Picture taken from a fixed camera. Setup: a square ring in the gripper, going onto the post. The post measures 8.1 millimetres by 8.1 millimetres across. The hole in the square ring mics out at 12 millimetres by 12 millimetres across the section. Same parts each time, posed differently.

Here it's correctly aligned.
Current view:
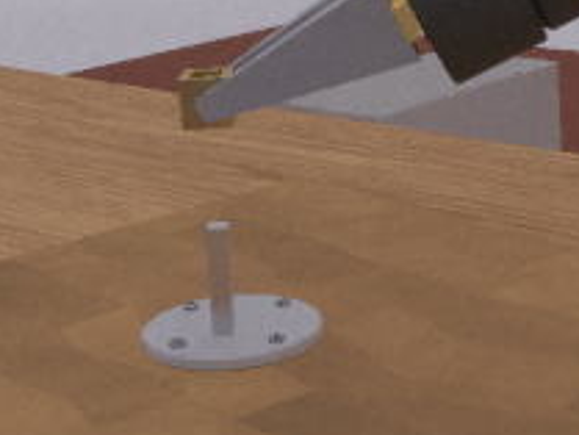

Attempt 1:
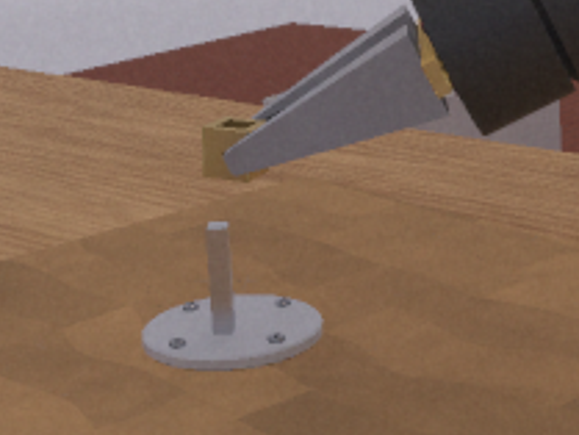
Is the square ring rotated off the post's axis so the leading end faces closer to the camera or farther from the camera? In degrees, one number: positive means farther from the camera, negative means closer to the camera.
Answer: 1
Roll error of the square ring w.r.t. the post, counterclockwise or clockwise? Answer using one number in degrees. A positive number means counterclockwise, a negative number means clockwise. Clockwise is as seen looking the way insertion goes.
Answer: -21
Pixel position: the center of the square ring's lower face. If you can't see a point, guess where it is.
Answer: (236, 173)

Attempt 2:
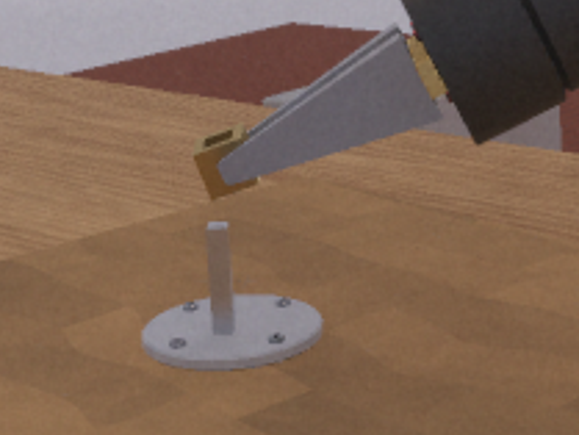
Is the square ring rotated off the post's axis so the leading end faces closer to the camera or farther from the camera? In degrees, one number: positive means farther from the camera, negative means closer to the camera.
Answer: 3
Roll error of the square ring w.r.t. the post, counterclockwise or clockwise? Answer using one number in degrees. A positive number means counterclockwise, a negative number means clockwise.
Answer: 1
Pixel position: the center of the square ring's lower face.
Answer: (236, 184)

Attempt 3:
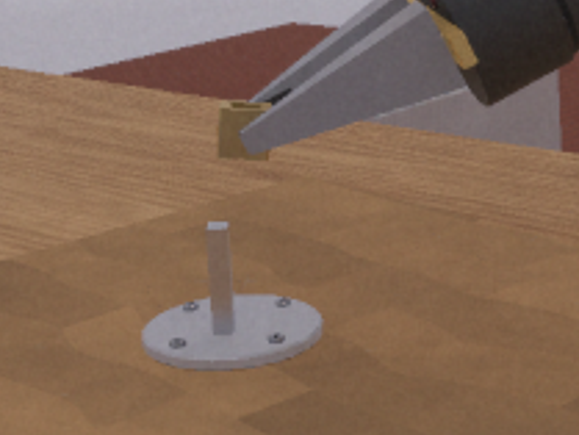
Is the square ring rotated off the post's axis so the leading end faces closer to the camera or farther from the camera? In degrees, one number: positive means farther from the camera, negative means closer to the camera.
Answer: -4
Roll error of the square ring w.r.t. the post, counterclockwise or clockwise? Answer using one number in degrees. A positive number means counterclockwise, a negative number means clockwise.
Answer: 3
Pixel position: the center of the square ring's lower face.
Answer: (243, 155)

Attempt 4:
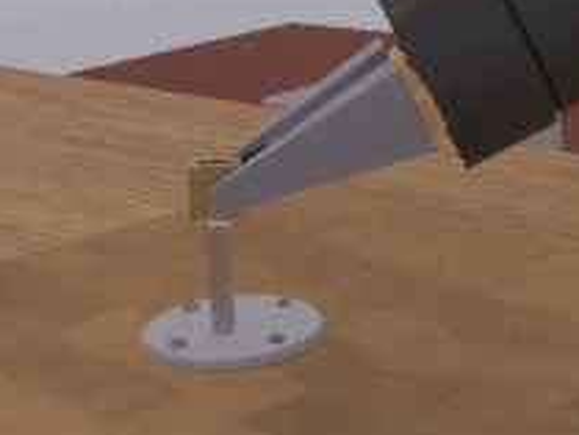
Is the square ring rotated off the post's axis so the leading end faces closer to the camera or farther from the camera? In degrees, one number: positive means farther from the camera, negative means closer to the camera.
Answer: -6
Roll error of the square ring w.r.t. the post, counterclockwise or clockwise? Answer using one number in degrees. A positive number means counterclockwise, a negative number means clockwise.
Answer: 6
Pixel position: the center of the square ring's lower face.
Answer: (217, 213)

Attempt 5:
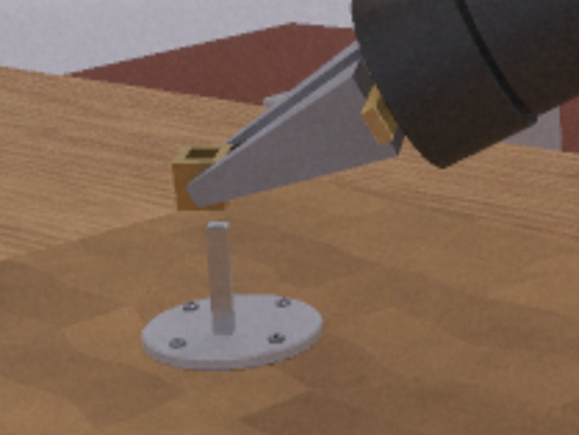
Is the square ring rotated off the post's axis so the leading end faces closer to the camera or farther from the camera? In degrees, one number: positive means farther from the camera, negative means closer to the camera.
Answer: 6
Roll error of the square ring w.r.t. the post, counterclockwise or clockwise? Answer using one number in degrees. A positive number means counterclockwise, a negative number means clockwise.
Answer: -7
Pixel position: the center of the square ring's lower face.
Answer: (207, 200)

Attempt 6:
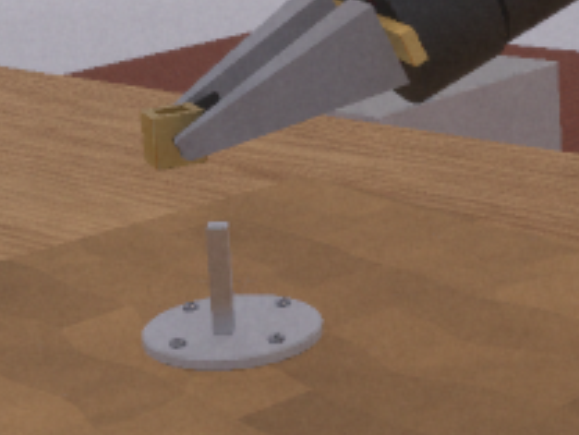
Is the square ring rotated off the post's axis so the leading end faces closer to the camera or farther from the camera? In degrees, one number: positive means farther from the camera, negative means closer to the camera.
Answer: -1
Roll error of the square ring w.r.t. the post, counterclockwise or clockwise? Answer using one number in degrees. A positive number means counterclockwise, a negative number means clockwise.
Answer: 23
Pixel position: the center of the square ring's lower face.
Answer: (176, 161)
